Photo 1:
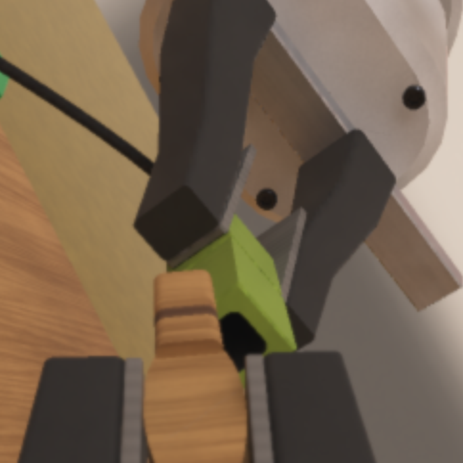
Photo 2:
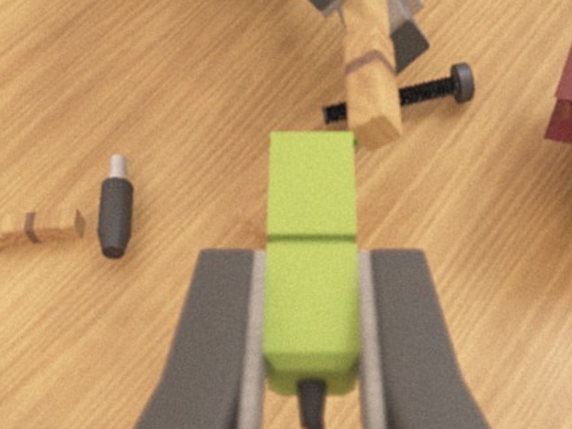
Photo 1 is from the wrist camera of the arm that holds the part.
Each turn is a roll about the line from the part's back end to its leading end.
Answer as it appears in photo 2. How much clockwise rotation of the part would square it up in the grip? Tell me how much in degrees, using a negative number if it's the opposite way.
-4
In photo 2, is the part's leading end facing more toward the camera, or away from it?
toward
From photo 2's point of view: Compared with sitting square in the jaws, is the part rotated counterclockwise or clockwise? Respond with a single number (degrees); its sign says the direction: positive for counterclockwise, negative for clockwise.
-4
